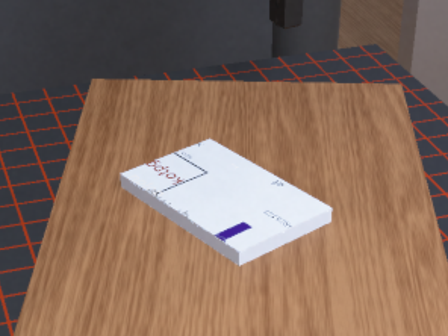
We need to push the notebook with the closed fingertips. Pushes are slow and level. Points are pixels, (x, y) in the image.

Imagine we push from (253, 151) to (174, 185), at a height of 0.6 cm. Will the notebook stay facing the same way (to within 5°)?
No.
